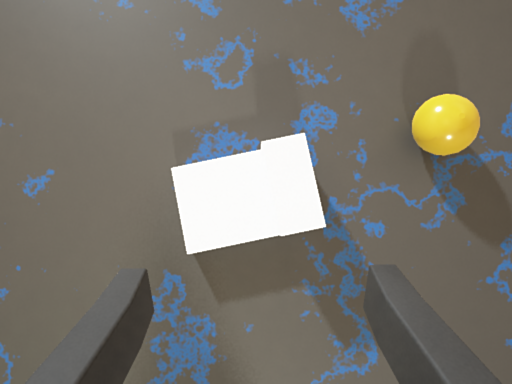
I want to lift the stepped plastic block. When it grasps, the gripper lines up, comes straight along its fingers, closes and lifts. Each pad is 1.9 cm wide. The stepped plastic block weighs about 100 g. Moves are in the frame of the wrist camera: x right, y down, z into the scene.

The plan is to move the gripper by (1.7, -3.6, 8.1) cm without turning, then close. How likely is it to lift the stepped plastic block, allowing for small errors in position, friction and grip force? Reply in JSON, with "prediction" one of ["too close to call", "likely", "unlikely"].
{"prediction": "too close to call"}
